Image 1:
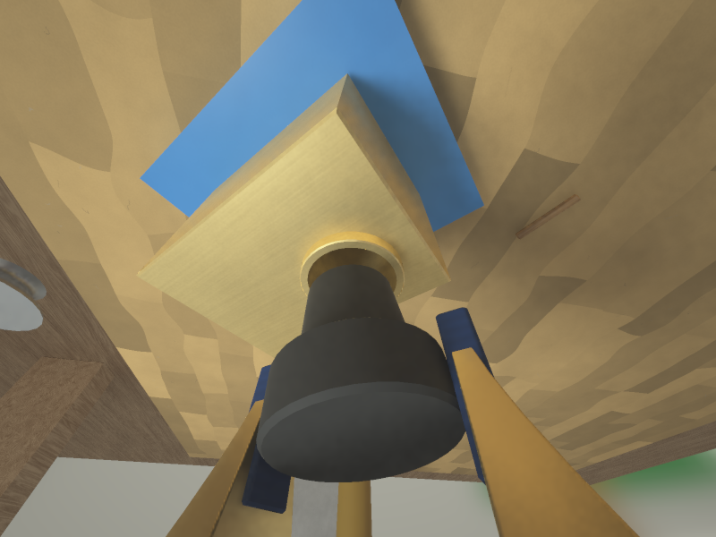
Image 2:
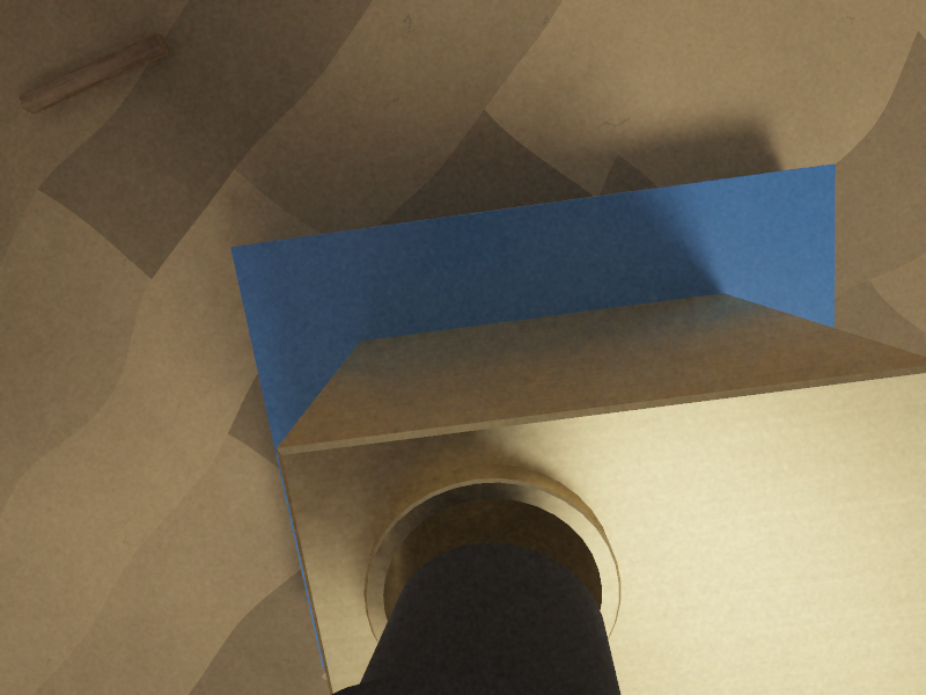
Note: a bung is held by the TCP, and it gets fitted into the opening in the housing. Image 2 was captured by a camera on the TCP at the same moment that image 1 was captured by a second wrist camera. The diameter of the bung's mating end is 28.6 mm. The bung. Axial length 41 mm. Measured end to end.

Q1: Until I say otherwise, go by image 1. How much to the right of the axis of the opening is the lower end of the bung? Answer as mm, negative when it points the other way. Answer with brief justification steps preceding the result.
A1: Leading end at [350, 298], opening at [352, 283]
Gap along the axis ≈ 7.0 mm
Pushed straight in, it lands at [351, 283]
Its miss has a component of 1.0 px left
Scale that way ≈ 3.02 px/mm
Offset = 1.0 / 3.02 = 0.3 mm
Answer: -0.3
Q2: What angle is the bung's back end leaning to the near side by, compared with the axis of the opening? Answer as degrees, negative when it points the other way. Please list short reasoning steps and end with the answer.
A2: Leading end at [350, 298]
30 mm back along its center line: [360, 390]
If it were straight, that would be at [347, 396]
The difference has a component of 5.3 px to the near side
At about 2.0 px/mm, that's 5.3 / 2.0 = 2.6 mm
Its back end leans asin(2.6 / 30) = 5° that way, so its leading end points to the far side
Answer: 5
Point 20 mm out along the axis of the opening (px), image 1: [350, 334]
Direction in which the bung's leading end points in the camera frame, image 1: [-0.09, -0.59, 0.80]
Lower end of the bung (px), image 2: [497, 637]
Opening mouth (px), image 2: [492, 599]
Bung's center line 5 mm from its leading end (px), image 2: [494, 668]
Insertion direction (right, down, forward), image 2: [0.00, -0.22, 0.97]
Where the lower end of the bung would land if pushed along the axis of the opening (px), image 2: [494, 600]
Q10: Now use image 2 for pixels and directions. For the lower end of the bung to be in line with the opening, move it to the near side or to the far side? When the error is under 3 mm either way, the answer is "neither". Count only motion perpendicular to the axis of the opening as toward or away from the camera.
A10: neither
